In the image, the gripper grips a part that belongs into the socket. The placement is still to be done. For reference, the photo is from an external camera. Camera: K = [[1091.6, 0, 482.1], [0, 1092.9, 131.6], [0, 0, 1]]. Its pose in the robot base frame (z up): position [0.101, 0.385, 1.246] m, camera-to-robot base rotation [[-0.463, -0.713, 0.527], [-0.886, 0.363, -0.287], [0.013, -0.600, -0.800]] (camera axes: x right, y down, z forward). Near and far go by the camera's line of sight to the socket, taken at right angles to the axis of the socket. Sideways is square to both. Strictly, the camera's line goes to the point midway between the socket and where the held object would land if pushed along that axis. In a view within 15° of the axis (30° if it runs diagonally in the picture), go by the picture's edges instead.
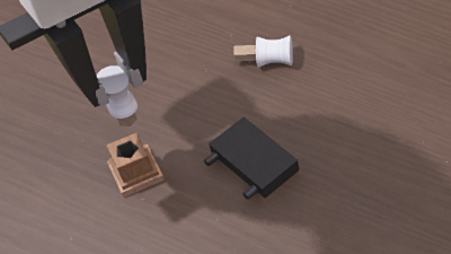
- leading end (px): (127, 120)
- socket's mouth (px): (126, 149)
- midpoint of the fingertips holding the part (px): (115, 86)
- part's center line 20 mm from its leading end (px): (119, 98)
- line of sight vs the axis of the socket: 39°
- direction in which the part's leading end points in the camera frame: [-0.02, 0.62, 0.78]
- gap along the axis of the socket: 17 mm
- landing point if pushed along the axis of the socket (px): (134, 137)
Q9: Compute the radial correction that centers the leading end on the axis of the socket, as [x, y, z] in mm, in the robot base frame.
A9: [-6.7, 6.8, 0.0]
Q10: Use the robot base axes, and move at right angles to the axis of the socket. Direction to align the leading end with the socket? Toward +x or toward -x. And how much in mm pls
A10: 7 mm -x
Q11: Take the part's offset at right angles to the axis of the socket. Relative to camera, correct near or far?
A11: Near
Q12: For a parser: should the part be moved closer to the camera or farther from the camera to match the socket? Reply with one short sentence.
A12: It should be moved closer to the camera.
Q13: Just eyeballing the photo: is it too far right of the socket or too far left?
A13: It's too far right.
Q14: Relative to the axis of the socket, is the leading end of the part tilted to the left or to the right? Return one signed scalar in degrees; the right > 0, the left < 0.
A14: -1
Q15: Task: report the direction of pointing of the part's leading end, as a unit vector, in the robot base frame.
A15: [-0.02, 0.02, -1.00]
